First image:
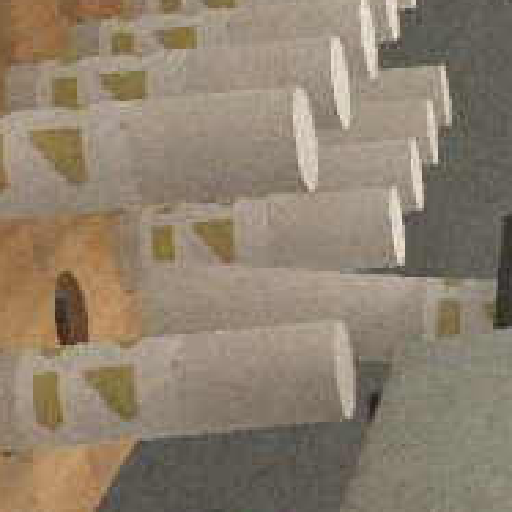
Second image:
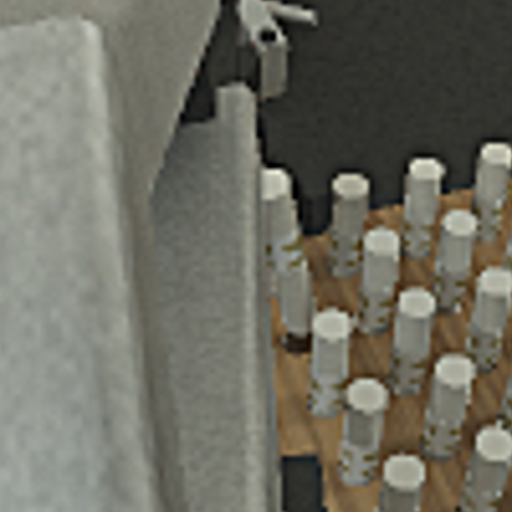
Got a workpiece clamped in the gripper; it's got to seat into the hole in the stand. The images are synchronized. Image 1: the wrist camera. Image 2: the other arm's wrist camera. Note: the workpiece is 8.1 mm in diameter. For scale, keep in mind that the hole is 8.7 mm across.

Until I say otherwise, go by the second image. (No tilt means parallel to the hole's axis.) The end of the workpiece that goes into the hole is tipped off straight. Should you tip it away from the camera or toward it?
toward
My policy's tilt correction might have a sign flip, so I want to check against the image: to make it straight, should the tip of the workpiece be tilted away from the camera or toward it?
The tip should be tilted toward the camera.
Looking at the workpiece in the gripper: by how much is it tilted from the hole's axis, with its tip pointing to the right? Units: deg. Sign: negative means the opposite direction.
9
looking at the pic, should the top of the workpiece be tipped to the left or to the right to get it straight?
right
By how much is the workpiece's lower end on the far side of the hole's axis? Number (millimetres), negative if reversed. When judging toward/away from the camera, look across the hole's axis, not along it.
0.1
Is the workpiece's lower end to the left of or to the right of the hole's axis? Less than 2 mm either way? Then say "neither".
neither
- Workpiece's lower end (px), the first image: (146, 304)
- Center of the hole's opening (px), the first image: (71, 318)
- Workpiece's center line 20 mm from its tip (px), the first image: (369, 317)
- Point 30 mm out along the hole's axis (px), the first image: (401, 287)
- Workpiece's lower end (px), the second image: (300, 322)
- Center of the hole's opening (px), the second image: (297, 340)
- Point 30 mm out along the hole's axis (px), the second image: (301, 252)
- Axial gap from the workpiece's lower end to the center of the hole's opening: 6.8 mm
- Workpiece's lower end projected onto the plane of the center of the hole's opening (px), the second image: (300, 340)
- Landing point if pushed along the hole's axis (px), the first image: (70, 311)
